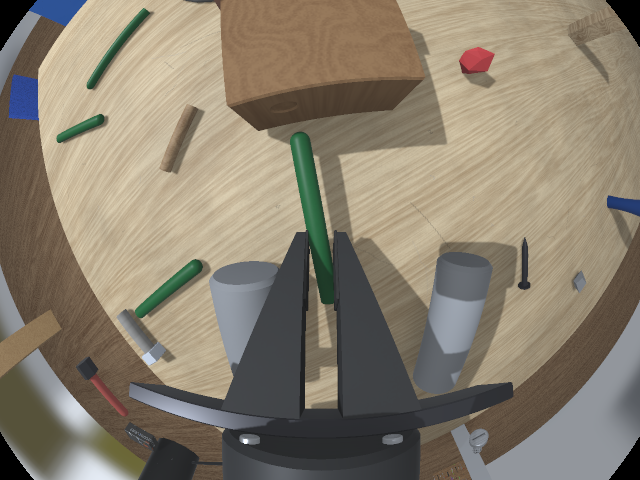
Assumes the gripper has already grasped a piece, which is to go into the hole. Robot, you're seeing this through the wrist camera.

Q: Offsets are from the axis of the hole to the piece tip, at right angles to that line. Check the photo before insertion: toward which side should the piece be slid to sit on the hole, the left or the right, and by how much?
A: The left, 3.3 mm

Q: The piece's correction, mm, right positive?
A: -3.3 mm

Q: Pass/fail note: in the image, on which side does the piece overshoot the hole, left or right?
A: Right

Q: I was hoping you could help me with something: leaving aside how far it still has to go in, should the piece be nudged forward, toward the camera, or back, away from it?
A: forward

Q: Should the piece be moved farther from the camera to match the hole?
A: No

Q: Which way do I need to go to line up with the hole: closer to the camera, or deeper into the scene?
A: Closer to the camera.
